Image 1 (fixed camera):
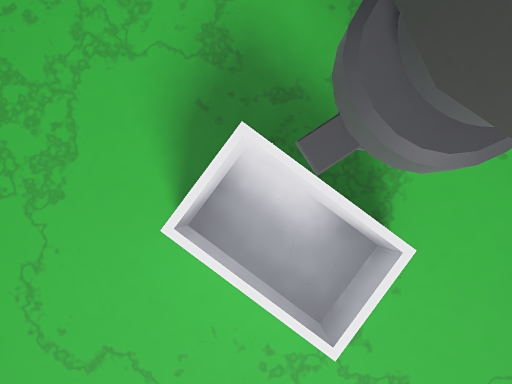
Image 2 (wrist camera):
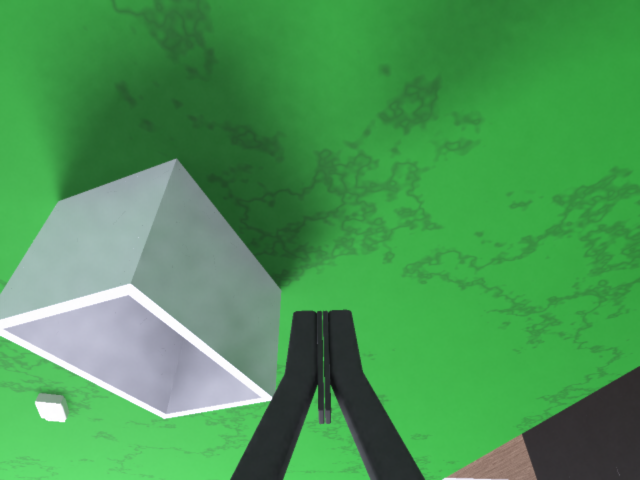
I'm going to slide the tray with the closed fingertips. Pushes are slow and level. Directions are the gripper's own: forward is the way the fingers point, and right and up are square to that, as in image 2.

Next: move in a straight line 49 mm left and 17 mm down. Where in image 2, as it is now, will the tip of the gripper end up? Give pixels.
(190, 347)

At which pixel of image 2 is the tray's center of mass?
(172, 294)

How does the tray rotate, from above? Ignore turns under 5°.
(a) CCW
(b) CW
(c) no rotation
c
